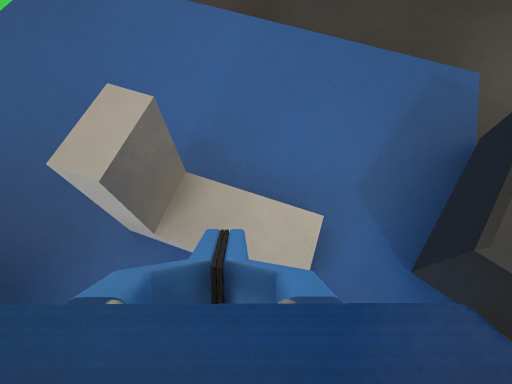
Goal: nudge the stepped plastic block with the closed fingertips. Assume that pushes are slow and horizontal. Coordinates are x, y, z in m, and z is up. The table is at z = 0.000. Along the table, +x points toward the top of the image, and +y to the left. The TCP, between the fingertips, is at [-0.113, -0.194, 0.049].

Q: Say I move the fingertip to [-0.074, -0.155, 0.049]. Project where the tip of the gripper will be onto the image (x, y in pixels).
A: [139, 167]

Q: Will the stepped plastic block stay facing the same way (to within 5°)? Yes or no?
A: No
